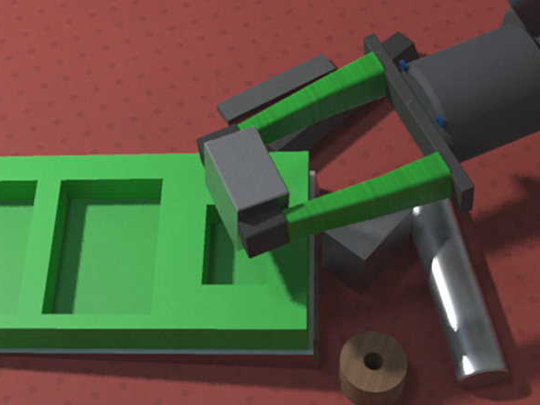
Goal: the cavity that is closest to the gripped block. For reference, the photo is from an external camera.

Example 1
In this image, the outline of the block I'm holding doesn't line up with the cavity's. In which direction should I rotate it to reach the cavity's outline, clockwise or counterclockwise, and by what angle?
Clockwise, 25°.

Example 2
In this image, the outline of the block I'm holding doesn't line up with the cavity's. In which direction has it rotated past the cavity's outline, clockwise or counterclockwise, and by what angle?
Counterclockwise, 25°.

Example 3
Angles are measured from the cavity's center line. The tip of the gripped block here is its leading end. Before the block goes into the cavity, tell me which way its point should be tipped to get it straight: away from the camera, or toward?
Toward

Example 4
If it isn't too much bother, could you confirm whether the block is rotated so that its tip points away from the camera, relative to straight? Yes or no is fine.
Yes

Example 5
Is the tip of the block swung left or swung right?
It's swung left.

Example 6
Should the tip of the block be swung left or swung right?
It should be swung right.

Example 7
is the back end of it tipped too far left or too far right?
right

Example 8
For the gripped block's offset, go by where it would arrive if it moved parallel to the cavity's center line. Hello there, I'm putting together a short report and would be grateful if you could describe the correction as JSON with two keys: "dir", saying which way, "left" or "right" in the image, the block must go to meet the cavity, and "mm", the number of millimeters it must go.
{"dir": "left", "mm": 7.1}
